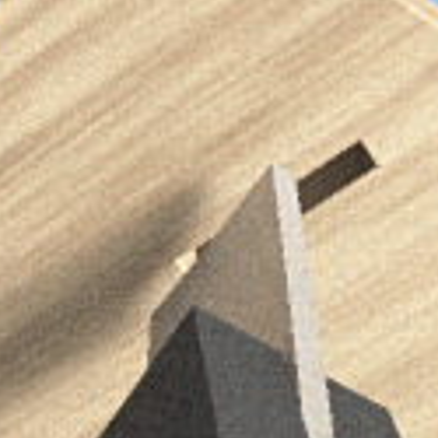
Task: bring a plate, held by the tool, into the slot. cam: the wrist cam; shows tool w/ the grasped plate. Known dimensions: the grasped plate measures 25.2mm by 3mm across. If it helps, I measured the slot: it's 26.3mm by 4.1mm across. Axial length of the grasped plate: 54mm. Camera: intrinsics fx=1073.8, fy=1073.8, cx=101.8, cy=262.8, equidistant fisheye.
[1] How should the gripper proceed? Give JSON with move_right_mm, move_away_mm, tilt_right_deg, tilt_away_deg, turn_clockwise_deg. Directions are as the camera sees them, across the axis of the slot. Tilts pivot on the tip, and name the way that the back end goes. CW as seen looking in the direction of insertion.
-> {"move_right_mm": 7.3, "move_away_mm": -0.3, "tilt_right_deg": 3, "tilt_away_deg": -5, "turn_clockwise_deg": 21}

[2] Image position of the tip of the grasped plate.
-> (219, 248)

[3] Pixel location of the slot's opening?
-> (276, 214)

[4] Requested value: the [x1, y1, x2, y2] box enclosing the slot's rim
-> [177, 141, 378, 284]

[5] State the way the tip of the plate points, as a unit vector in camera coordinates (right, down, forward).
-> [0.07, -0.56, 0.83]

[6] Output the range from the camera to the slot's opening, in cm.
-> 12.8 cm

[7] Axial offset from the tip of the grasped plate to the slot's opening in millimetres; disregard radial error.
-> 5 mm

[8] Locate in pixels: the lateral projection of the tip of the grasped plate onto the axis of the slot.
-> (281, 234)

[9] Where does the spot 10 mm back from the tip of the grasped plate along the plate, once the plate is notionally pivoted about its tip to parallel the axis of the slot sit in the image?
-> (224, 291)

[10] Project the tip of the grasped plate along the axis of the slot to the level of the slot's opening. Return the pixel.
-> (216, 227)
